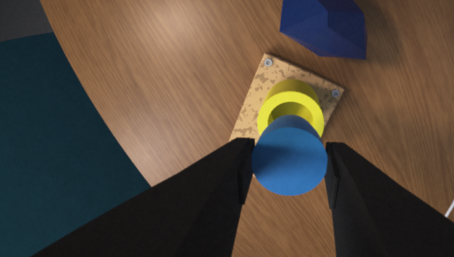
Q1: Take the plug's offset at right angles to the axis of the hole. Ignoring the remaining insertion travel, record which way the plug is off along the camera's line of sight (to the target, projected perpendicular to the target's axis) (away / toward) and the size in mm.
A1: Toward, 5 mm
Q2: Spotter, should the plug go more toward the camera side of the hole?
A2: No
